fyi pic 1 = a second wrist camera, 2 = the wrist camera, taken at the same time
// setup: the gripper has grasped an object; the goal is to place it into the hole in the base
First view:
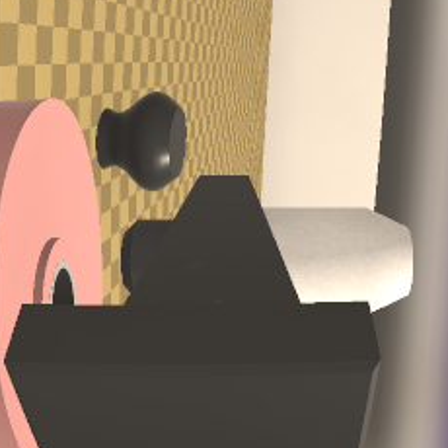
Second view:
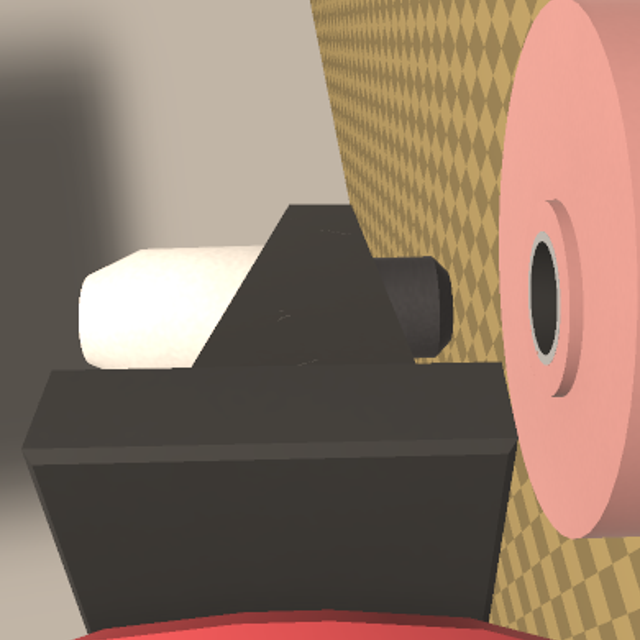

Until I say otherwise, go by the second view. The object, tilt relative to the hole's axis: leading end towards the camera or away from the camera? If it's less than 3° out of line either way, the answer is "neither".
neither
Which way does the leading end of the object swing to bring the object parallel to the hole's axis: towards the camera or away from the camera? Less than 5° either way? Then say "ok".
ok
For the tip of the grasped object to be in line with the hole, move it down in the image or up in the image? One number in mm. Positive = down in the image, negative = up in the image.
-0.8
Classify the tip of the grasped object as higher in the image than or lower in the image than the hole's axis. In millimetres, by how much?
Lower, 0.8 mm
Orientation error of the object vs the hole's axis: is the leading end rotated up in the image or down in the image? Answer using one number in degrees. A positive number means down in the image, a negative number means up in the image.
-1
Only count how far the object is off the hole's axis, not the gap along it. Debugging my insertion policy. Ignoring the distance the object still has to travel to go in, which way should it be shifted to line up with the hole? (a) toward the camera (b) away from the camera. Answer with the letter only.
a
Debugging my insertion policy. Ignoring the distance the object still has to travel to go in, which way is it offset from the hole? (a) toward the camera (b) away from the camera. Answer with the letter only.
b
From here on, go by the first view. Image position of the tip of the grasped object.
[126, 259]
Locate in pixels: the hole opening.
[63, 309]
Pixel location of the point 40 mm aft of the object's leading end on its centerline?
[360, 261]
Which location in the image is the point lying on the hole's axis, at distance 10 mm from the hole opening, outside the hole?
[119, 310]
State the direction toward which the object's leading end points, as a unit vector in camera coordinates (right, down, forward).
[-1.00, -0.01, -0.01]
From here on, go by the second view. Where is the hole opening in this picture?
[543, 298]
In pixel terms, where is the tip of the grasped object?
[448, 306]
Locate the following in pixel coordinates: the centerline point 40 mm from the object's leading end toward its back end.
[151, 317]
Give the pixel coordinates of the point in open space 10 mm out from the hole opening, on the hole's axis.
[465, 299]
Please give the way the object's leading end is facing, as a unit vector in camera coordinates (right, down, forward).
[1.00, -0.03, 0.07]
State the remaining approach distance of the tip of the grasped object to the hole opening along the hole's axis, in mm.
11.1 mm
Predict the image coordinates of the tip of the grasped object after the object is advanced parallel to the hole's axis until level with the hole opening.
[528, 304]
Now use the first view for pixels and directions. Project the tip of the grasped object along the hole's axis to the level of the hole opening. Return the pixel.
[64, 259]
